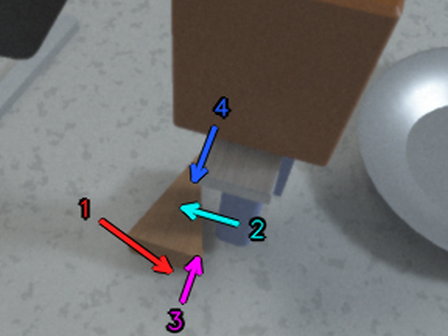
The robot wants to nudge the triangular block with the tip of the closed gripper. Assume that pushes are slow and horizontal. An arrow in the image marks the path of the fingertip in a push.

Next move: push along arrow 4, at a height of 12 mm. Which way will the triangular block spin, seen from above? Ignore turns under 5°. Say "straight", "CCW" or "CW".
straight
